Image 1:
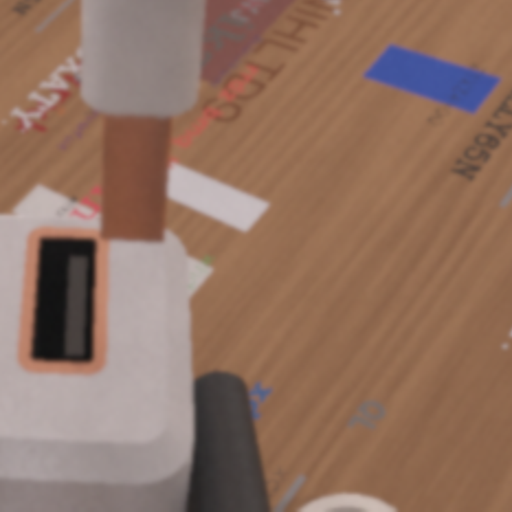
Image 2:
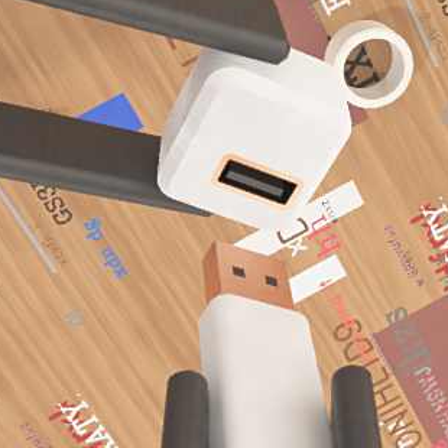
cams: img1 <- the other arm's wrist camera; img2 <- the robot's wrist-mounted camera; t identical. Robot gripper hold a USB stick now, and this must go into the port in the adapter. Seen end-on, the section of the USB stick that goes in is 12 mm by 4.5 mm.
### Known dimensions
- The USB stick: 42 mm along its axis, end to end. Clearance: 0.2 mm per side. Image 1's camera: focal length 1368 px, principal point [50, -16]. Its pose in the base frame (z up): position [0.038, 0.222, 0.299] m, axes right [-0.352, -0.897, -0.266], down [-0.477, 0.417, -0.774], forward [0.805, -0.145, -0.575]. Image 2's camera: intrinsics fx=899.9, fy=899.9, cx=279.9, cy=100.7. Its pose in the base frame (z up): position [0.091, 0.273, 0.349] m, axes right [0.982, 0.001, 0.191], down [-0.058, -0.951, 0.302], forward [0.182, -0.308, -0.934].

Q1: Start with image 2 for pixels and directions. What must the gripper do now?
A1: Swing the USB stick's back end 5.0° left and 2.5° towards the camera, pivoting on its tip. Move the USB stick 0.3 cm right and 0.4 cm towards the camera. Then guide it straight in.
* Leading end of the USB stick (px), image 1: [133, 185]
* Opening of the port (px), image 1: [65, 297]
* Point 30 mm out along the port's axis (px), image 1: [68, 4]
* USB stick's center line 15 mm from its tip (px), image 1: [142, 14]
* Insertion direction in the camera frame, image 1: [0.00, 0.78, 0.63]
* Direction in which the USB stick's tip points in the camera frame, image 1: [0.00, 0.84, 0.55]
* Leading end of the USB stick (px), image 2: [243, 259]
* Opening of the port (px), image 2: [257, 182]
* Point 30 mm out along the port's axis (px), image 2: [264, 318]
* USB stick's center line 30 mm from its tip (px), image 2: [269, 430]
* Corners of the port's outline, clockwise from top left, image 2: [228, 158], [298, 184], [285, 205], [216, 180]
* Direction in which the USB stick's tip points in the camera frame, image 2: [-0.14, -0.55, 0.82]
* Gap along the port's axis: 1.3 cm
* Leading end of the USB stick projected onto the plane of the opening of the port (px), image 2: [242, 203]
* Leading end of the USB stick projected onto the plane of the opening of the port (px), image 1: [127, 303]

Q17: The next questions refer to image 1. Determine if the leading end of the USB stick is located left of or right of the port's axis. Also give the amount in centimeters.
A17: Right, 0.5 cm

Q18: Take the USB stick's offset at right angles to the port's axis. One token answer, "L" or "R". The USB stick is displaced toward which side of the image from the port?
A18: R
